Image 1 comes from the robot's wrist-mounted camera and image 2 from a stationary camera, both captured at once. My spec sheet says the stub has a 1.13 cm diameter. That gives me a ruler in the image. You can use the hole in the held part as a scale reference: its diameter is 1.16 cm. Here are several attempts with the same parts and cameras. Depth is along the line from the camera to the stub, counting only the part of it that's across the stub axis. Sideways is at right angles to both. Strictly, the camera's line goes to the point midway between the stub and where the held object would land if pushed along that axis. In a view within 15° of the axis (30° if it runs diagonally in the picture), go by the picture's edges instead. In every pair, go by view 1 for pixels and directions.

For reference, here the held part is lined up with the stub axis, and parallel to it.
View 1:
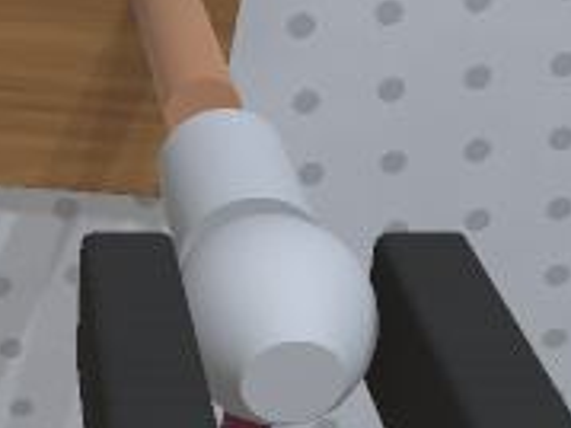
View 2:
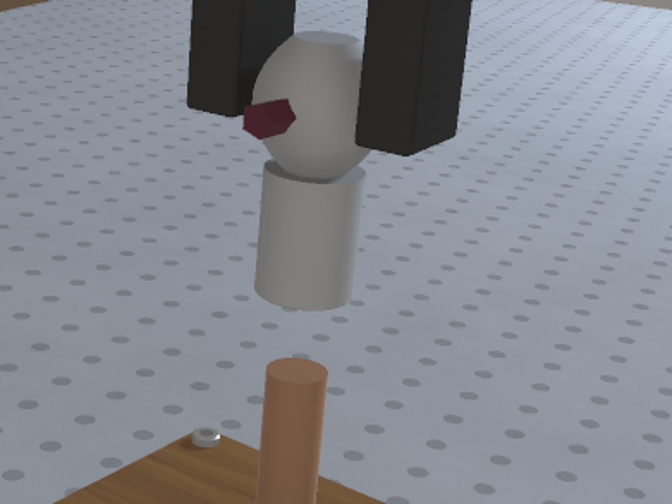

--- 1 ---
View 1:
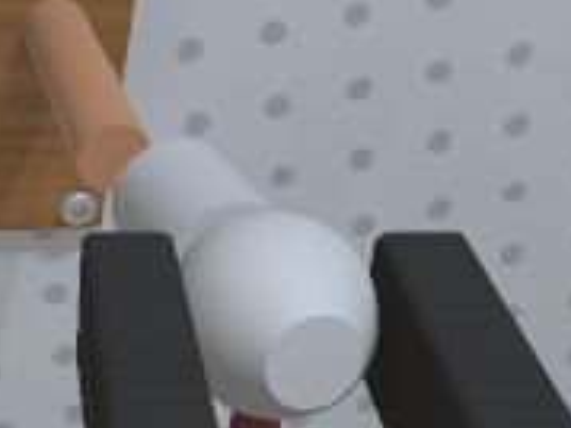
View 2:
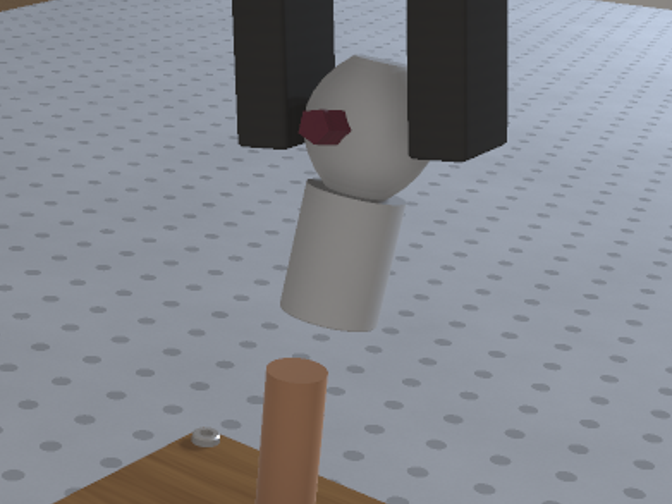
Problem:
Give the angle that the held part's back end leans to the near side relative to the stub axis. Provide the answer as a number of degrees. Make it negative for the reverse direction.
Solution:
7.7

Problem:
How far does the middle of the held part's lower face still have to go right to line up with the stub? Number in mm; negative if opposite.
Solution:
-4.8

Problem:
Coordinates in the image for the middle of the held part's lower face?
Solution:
[172, 199]

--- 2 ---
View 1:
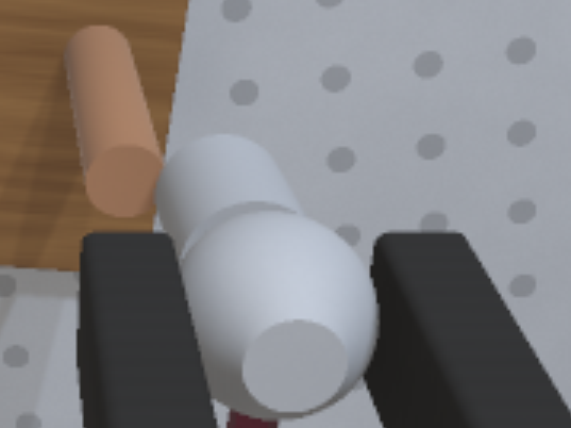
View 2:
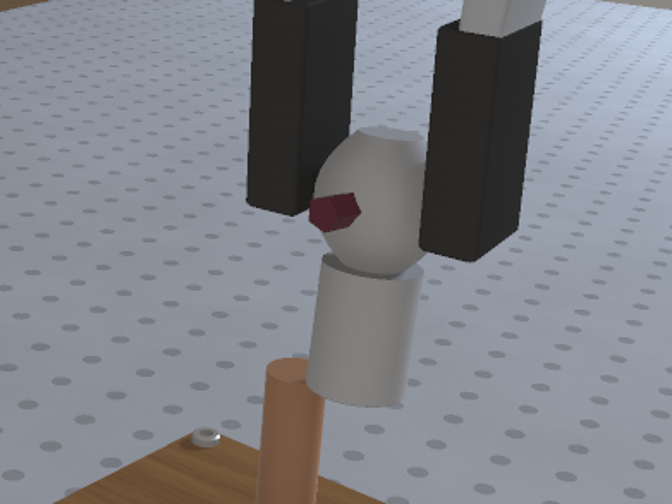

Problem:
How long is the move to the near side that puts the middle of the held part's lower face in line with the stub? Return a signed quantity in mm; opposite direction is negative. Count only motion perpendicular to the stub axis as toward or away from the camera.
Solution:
5.3

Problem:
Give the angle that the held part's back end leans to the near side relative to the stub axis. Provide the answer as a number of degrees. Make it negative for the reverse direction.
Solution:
4.4

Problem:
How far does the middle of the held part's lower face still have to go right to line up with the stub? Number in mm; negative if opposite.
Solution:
-11.7

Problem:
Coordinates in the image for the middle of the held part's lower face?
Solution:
[218, 193]

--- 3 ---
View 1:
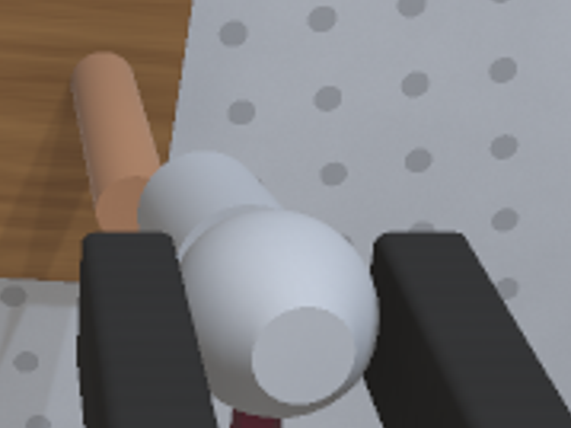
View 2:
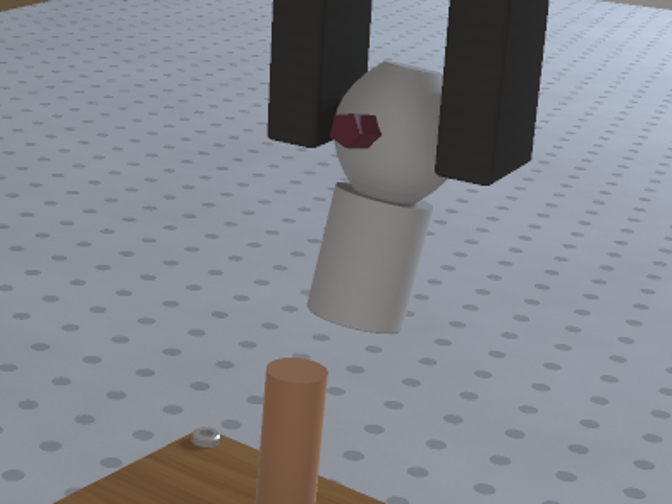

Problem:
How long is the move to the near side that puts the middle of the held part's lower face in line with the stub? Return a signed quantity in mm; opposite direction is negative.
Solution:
-3.2

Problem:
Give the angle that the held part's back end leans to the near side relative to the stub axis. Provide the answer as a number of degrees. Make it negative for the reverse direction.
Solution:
9.2

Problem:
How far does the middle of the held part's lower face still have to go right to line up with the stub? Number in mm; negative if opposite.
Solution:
-9.0

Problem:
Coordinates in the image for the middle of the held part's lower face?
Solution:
[200, 212]

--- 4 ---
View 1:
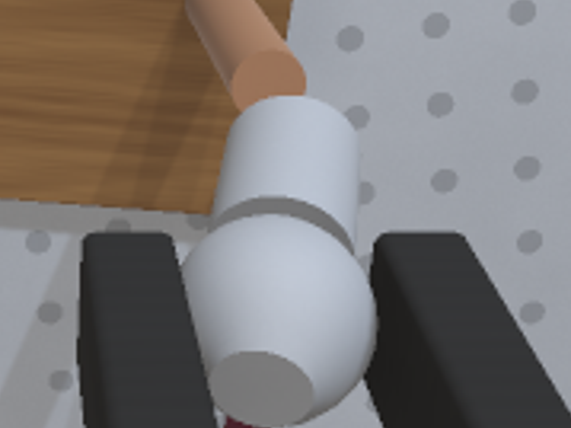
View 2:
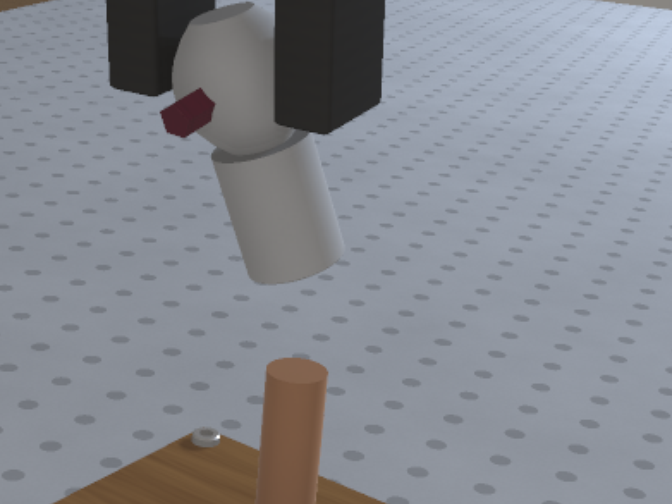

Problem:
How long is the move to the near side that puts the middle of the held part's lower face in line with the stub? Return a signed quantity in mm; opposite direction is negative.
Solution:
0.8

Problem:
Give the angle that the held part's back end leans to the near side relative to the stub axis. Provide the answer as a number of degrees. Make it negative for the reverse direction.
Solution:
-2.2

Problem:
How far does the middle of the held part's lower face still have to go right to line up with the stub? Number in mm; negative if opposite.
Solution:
1.8

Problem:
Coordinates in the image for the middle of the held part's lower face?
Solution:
[293, 149]

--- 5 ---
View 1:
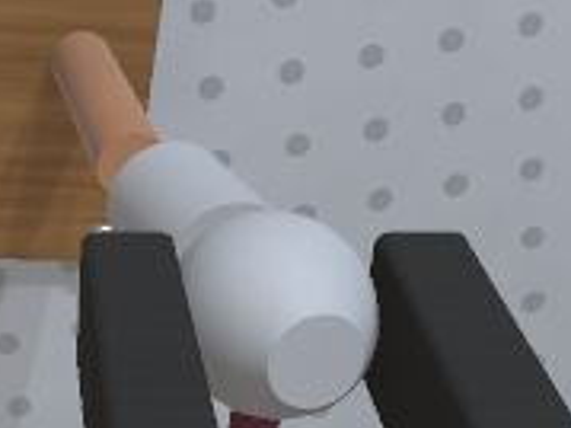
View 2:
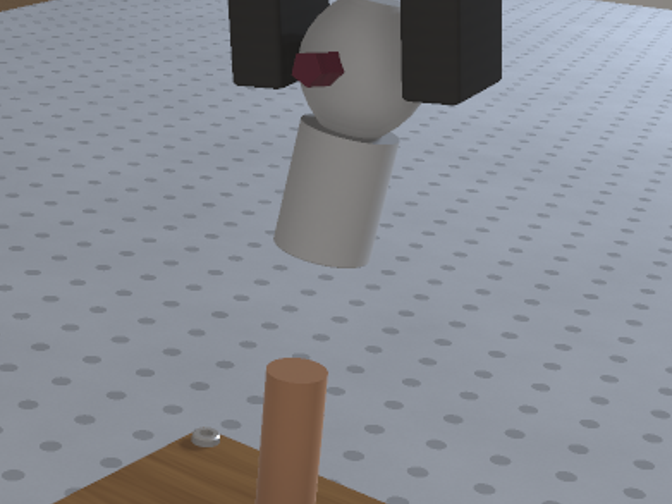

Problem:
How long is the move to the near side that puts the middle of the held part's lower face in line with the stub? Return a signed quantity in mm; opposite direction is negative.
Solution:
-4.6

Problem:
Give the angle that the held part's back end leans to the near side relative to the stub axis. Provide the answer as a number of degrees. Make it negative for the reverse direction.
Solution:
1.7

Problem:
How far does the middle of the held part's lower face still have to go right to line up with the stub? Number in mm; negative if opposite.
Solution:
-2.3

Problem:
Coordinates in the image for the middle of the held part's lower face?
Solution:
[167, 201]
